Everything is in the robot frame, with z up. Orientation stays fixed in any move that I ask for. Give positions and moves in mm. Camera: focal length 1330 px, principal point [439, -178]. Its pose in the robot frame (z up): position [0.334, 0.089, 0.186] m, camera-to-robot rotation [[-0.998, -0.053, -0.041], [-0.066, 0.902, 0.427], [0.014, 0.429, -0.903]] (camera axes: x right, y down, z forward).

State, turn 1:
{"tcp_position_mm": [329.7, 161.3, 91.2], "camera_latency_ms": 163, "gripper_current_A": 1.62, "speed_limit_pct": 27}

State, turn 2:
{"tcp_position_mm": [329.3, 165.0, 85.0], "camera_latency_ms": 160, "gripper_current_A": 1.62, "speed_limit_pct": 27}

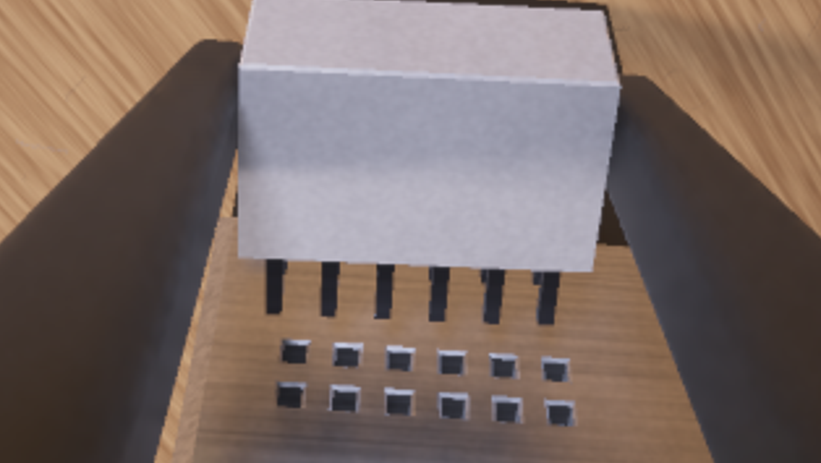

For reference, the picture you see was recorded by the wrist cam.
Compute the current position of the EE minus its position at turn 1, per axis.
[-0.4, 3.7, -6.2]
